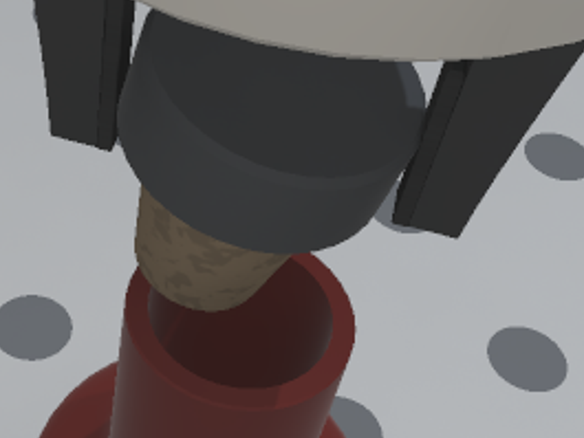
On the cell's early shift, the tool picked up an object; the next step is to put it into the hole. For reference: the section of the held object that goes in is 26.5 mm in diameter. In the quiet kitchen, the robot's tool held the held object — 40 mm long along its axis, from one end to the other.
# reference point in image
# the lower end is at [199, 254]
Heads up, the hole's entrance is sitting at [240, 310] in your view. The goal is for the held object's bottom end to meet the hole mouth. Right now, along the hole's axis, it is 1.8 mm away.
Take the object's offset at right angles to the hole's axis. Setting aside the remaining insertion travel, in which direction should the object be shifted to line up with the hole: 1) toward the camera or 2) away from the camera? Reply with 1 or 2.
1
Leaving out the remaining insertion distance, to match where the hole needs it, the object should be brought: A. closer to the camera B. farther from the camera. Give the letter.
A
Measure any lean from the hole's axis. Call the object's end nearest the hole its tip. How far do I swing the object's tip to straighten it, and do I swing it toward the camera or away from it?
2.1°, toward the camera
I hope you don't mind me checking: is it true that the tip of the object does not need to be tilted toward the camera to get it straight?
No
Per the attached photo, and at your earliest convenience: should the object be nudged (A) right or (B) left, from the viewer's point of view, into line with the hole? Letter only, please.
A
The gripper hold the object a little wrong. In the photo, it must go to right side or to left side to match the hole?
Right side
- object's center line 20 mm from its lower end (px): [239, 170]
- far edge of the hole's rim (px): [253, 243]
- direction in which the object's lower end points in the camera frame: [-0.23, 0.59, 0.78]
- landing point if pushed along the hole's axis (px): [197, 262]
